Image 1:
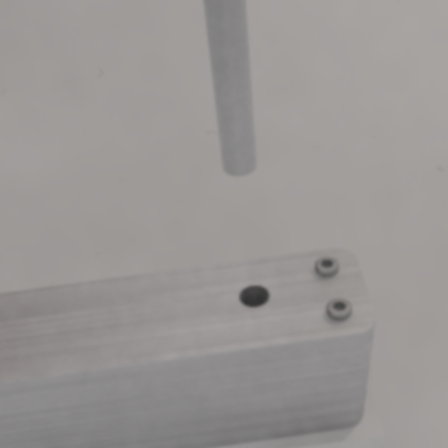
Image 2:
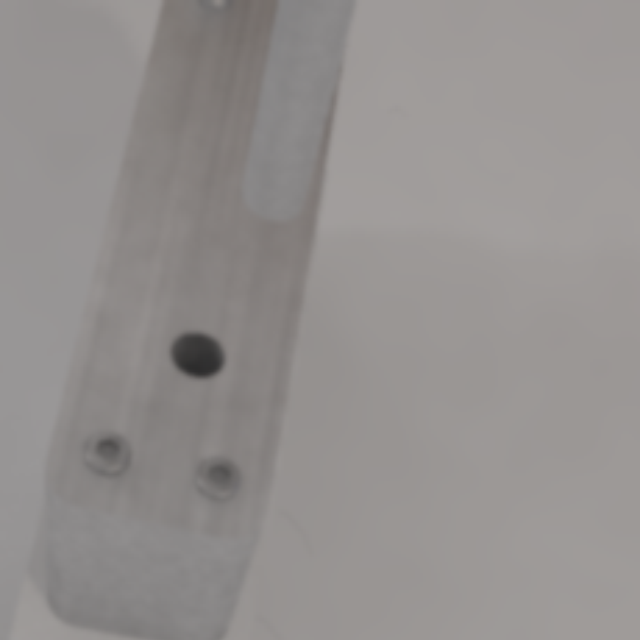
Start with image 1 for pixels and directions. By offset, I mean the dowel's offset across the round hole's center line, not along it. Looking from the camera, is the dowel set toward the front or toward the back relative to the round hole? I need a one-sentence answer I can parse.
It is set toward the back.

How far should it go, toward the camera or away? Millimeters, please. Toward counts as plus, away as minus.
+3 mm

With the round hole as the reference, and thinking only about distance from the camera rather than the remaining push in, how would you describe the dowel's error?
Further from the camera than the target
